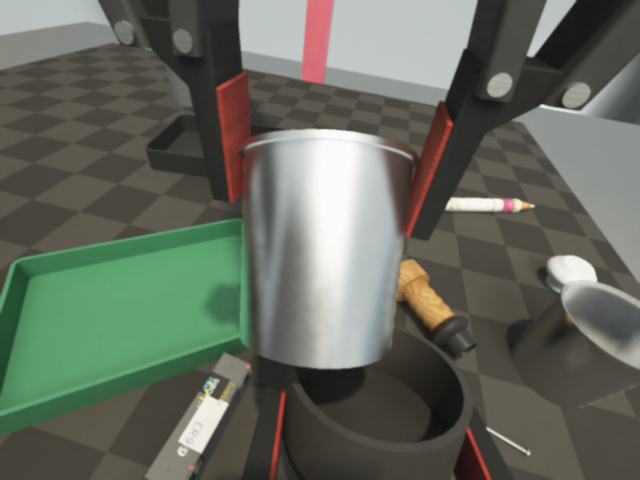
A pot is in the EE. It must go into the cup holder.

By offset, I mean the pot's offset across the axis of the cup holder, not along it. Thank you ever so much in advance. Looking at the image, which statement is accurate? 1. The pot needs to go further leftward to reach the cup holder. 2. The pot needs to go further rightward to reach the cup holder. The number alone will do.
2
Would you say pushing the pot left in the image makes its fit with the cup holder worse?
Yes
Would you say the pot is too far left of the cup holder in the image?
Yes
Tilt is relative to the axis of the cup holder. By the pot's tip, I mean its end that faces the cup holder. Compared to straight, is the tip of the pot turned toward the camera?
Yes
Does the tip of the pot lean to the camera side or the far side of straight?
It leans to the camera side, by 16°.
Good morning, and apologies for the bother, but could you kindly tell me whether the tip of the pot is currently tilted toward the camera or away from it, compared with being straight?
Toward
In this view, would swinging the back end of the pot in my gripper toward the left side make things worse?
Yes
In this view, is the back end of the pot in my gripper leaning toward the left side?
Yes
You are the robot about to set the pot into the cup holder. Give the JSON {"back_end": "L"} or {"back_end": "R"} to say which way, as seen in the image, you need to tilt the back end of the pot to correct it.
{"back_end": "R"}
